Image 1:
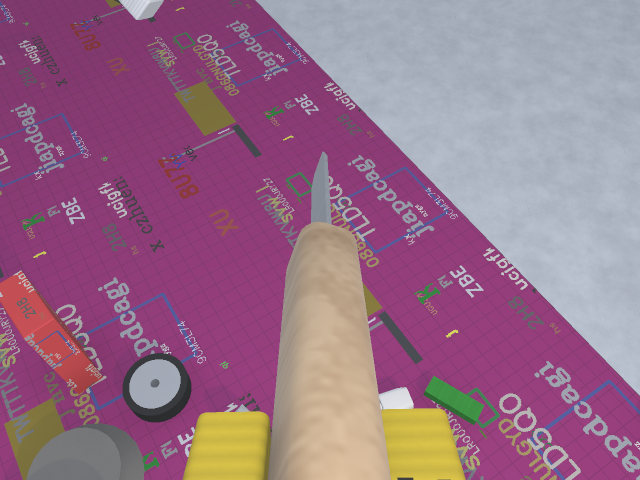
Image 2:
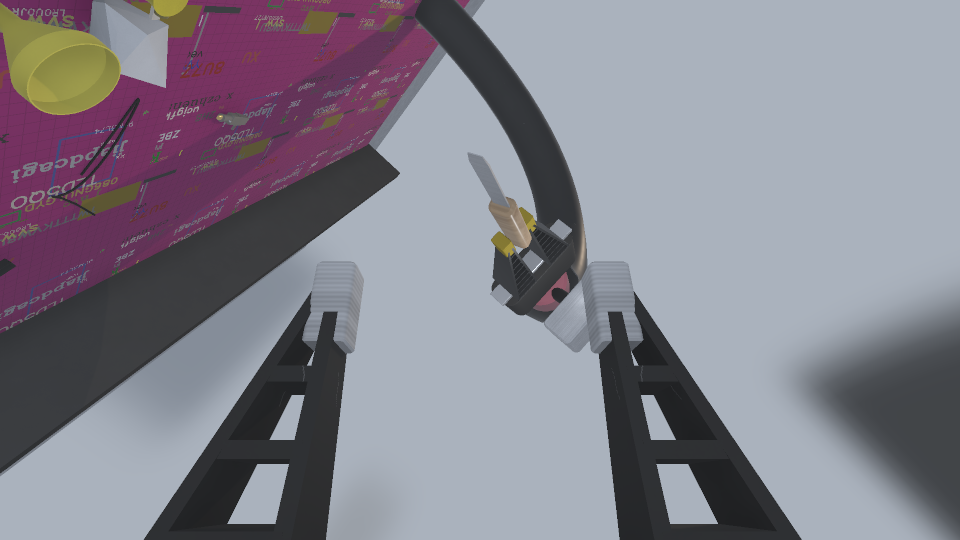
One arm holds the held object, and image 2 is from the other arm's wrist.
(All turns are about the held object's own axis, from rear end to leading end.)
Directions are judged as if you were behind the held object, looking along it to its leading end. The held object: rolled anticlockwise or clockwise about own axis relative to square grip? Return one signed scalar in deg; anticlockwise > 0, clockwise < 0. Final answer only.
-20
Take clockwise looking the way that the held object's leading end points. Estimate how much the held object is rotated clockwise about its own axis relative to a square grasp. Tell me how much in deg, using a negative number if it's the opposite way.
20
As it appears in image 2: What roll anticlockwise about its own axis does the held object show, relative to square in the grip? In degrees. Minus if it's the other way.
20
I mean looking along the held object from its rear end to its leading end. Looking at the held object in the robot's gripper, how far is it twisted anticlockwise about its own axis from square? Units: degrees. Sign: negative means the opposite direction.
-20
